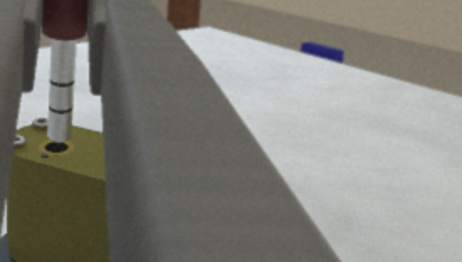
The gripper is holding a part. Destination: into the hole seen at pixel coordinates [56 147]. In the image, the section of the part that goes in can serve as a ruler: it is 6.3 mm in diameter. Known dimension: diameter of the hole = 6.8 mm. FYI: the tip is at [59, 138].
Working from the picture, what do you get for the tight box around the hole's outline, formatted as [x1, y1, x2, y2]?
[44, 141, 68, 152]
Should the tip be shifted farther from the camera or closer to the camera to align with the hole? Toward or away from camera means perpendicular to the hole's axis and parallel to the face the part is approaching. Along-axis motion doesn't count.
farther
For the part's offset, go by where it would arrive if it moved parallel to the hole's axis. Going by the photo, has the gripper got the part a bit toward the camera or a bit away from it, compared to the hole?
A bit toward the camera, 13 mm.
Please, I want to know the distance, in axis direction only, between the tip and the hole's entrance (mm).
9
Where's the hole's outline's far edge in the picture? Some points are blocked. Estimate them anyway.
[56, 141]
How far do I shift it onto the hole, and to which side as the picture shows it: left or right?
1 mm to the left
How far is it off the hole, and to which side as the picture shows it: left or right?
1 mm to the right
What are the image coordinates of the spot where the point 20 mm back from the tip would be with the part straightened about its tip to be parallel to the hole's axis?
[59, 65]
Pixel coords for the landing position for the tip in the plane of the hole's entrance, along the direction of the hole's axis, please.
[59, 169]
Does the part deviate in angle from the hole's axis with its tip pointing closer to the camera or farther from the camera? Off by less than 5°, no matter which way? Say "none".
farther
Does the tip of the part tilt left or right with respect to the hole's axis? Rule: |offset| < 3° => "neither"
neither
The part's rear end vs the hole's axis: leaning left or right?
right
